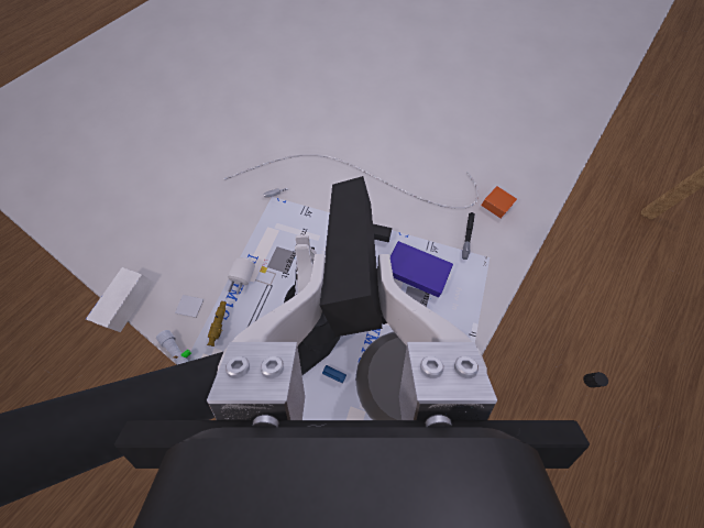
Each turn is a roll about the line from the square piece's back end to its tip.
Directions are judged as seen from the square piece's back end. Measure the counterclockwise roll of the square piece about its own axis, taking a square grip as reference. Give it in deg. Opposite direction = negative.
16.0
